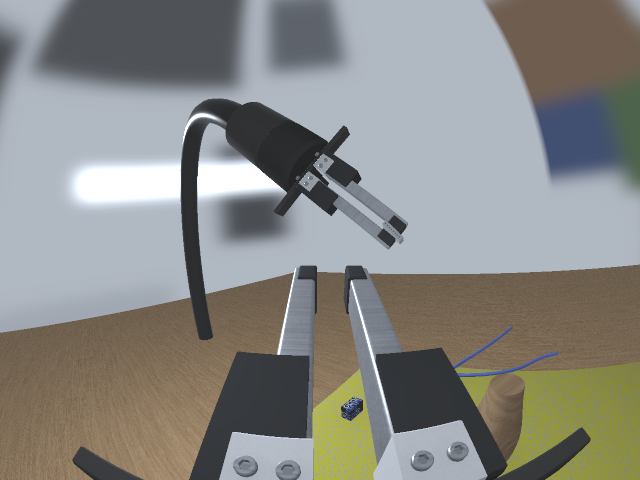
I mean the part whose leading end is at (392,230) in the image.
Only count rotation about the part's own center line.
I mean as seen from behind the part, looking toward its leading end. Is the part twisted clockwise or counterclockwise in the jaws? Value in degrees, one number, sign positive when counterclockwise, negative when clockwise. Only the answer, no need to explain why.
6

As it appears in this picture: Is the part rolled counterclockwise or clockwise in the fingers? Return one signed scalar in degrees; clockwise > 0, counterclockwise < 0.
6
